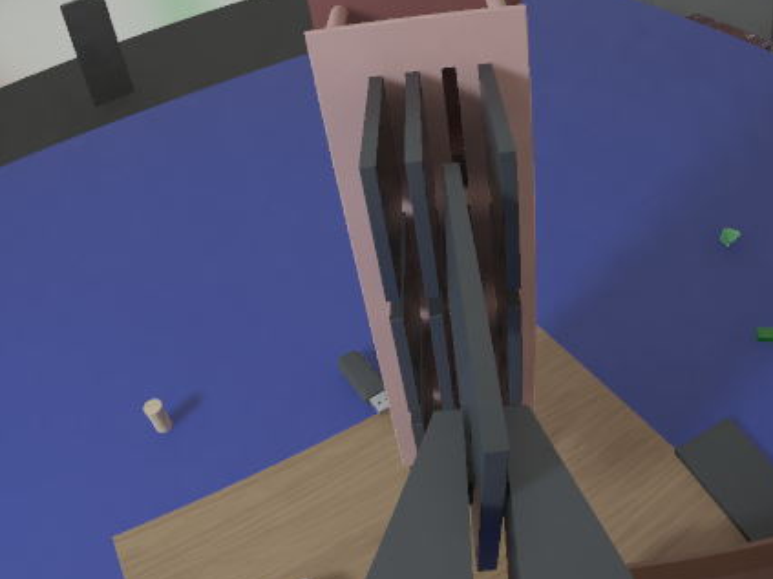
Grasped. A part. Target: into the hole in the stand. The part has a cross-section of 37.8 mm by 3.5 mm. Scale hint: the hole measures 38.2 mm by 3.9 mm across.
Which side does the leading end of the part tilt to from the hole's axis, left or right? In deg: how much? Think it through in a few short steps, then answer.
Leading end at (453, 233)
50 mm back along its center line: (476, 402)
If it were straight, that would be at (466, 407)
The difference has a component of 10.6 px right
At about 5.73 px/mm, that's 10.6 / 5.73 = 1.8 mm
Its rear end leans asin(1.8 / 50) = 2° that way, so its leading end points left
So: Left, 2°

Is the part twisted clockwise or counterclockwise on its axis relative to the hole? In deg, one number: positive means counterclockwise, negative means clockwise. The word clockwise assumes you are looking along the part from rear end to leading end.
-4

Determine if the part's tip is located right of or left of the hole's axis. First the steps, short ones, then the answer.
Leading end at (453, 233), hole at (455, 131)
Gap along the axis ≈ 37.2 mm
Pushed straight in, it lands at (445, 151)
Its miss has a component of 12.4 px left
Scale that way ≈ 3.64 px/mm
Offset = 12.4 / 3.64 = 3.4 mm
So: Left

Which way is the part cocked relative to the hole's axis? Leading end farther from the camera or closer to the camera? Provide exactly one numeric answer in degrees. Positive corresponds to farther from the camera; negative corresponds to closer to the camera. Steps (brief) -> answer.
If it were straight, the part would be seen about 38° from end-on
It's seen about 37° from end-on
Its rear end leans 38 - 37 = 1° closer to the camera, so its leading end points farther from the camera
So: 1

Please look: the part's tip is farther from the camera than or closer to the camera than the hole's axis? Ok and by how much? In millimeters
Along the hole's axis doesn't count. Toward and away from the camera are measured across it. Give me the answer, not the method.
Farther, 5.9 mm

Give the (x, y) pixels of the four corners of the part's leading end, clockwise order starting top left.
(442, 163), (458, 162), (461, 294), (447, 295)

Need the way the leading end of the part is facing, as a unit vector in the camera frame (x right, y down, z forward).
[0.00, -0.54, 0.84]

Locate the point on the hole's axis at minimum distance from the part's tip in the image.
(465, 211)
